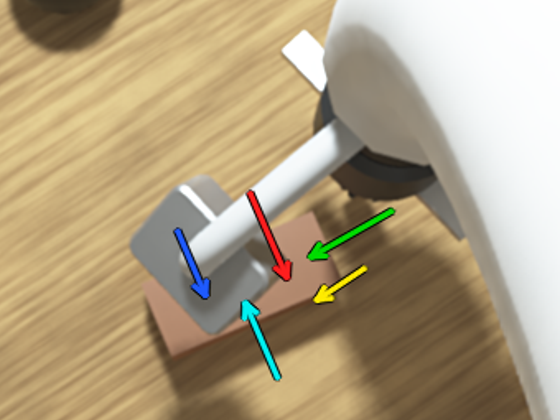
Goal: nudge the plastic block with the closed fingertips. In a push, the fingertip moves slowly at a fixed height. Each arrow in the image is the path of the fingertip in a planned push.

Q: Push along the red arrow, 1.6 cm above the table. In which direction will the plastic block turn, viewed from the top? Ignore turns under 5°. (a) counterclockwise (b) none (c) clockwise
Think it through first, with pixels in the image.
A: The push goes from (250, 193) to (287, 277).
In the image, it goes mostly down.
The center of mass is at (241, 288).
The push's line passes right of the center of mass.
Pushing down, right of the center of mass, turns it clockwise.
Answer: c
